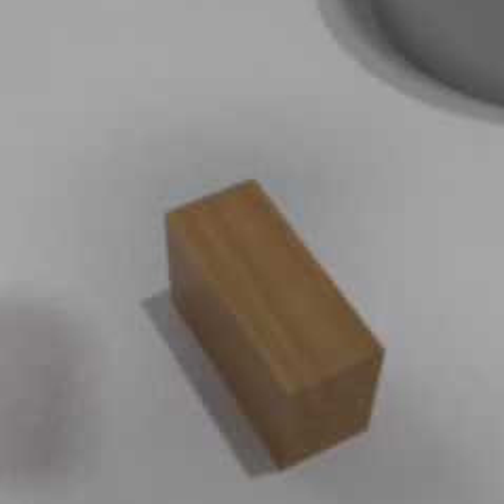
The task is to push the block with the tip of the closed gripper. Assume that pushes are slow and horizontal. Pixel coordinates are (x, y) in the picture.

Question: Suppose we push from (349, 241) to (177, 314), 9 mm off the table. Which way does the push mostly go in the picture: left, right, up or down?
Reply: left

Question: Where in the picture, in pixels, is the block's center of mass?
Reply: (267, 322)

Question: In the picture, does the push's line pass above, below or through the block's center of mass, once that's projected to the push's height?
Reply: Above it

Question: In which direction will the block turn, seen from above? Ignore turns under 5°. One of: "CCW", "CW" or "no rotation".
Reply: CCW
